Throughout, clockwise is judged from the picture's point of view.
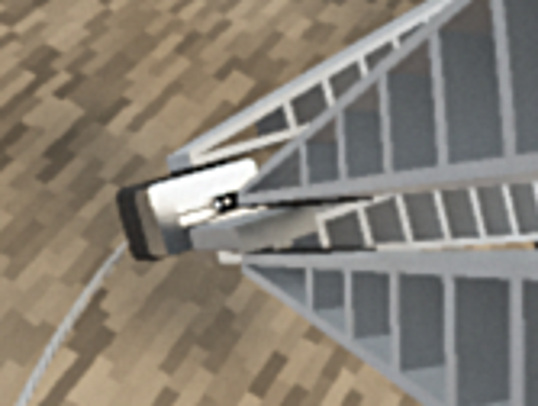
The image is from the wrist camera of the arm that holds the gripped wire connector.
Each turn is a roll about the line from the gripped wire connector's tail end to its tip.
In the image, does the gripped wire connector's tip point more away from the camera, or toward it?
Away

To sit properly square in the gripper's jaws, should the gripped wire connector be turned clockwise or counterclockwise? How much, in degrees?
13° clockwise
